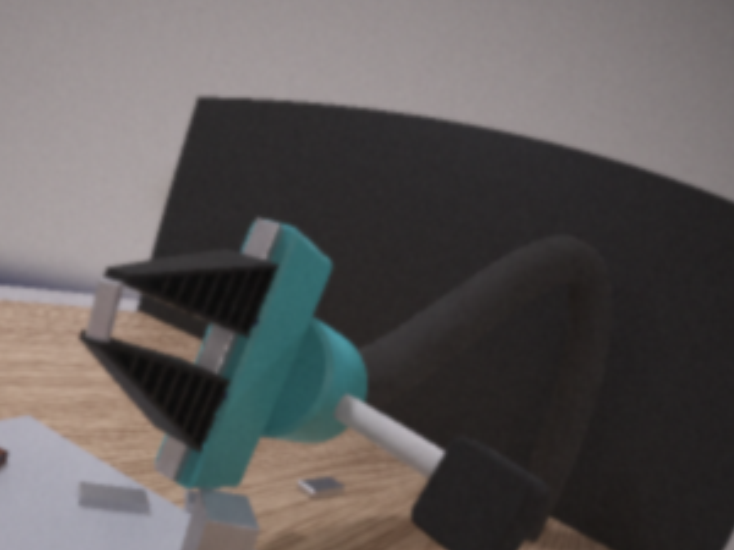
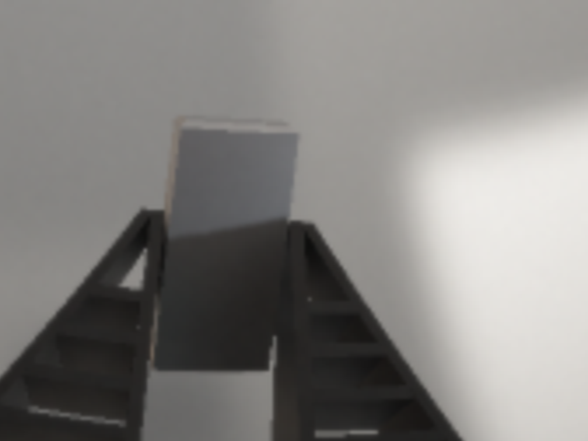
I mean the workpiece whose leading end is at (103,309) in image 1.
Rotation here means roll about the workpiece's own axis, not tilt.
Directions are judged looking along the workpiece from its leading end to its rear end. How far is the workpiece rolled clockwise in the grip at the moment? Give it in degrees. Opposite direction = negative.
-8.0
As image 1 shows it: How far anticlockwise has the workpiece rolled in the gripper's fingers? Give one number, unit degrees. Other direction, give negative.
8.0
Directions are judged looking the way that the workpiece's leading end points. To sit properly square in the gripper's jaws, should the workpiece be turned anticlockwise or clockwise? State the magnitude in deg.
Anticlockwise, 8.0 degrees
